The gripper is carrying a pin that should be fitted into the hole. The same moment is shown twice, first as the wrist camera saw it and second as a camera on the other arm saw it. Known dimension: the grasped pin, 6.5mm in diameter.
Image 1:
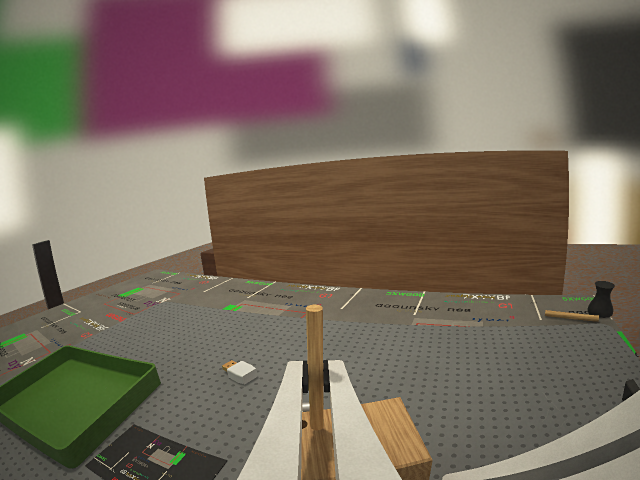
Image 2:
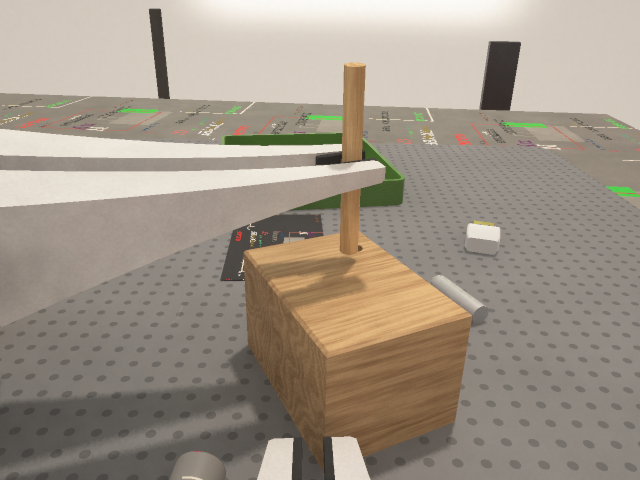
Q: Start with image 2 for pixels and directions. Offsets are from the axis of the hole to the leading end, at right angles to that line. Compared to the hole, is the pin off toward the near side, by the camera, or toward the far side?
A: Toward the near side, 10.1 mm.
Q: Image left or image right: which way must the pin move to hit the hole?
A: Image right
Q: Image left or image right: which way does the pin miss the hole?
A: Image left
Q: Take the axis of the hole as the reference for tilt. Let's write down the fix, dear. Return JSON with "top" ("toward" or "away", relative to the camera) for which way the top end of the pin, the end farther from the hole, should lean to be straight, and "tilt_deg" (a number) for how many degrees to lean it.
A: {"top": "away", "tilt_deg": 5.1}
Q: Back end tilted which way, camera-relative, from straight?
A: Toward the camera.
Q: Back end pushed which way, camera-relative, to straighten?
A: Away from the camera.
